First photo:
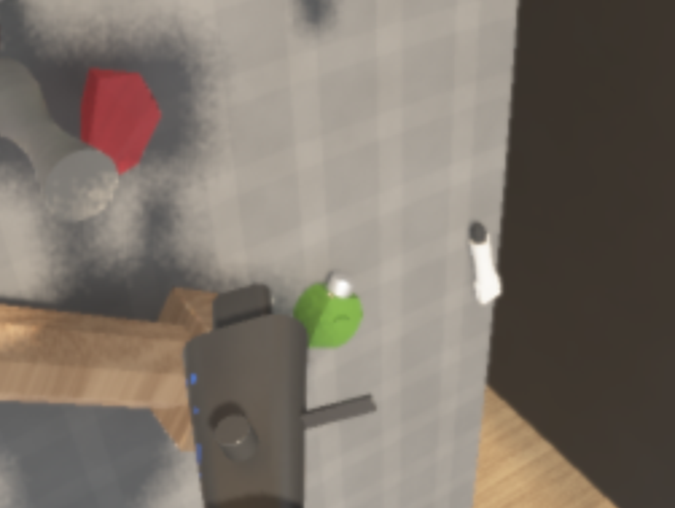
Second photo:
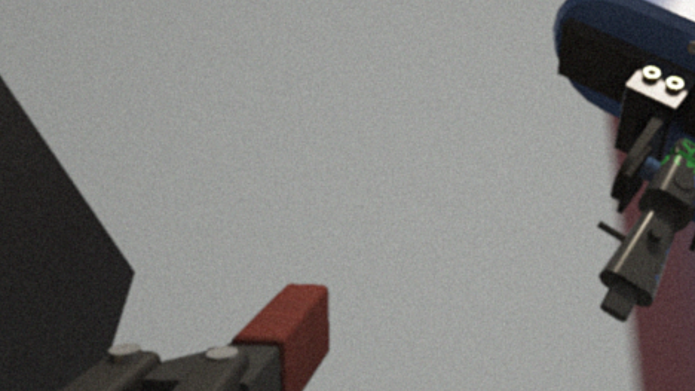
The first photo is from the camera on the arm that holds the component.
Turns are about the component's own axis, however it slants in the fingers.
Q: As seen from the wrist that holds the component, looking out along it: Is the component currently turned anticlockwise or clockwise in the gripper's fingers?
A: Anticlockwise

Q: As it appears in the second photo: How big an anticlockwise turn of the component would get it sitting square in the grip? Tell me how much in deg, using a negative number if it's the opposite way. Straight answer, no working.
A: 15
